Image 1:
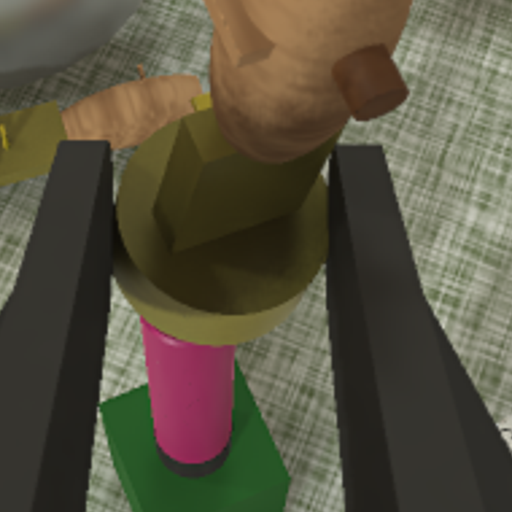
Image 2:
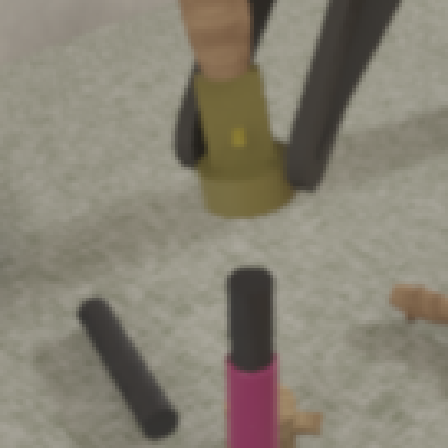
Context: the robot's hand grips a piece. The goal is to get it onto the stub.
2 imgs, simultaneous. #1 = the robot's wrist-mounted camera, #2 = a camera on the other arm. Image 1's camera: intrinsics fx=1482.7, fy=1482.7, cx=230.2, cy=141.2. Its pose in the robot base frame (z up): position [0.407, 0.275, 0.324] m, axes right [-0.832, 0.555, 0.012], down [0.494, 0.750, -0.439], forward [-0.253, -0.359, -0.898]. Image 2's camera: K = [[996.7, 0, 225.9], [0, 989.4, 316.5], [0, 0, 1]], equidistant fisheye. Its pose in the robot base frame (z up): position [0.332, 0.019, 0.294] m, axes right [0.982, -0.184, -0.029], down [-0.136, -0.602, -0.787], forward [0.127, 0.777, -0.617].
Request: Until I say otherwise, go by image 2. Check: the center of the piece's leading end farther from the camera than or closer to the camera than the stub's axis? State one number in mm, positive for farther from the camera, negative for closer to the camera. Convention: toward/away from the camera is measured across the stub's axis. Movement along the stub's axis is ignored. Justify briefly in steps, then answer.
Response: Image 2: bottom at (251, 195), stub at (250, 279)
Image 1: bottom at (211, 246), stub at (185, 230)
Let g be the gap along the axis, d the offset away from image 2's camera, and s the offset to the right in image 2
s ≈ 0.6 mm
In image 2 it looks 20.6 mm out along the axis: 0.81 g + 0.59 d = 20.6
In image 1 it looks -2.0 mm out along the axis: 0.39 g - 0.87 d - 0.31 s = -2.0
Solving: g = 18.0 mm, d = 10.2 mm
=> 10.2
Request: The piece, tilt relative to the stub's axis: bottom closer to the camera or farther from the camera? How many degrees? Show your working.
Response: Bottom at (251, 195)
30 mm back along its center line: (229, 83)
If it were straight, that would be at (249, 84)
The difference has a component of 3.1 px farther from the camera
At about 1.8 px/mm, that's 3.1 / 1.8 = 1.7 mm
Its top leans asin(1.7 / 30) = 3° that way, so its bottom points closer to the camera
=> 3 degrees closer
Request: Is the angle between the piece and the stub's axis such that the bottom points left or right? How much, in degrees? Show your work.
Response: Bottom at (251, 195)
30 mm back along its center line: (229, 83)
If it were straight, that would be at (249, 84)
The difference has a component of 19.9 px left
At about 4.38 px/mm, that's 19.9 / 4.38 = 4.5 mm
Its top leans asin(4.5 / 30) = 9° that way, so its bottom points right
=> 9 degrees right
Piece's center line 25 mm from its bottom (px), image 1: (252, 151)
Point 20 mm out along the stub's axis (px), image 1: (182, 162)
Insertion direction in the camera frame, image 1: [-0.01, 0.44, 0.90]
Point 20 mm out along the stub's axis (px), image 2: (249, 211)
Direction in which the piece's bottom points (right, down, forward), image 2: [0.18, 0.81, 0.56]
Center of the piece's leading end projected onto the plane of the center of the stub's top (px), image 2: (252, 256)
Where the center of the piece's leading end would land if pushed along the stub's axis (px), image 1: (210, 301)
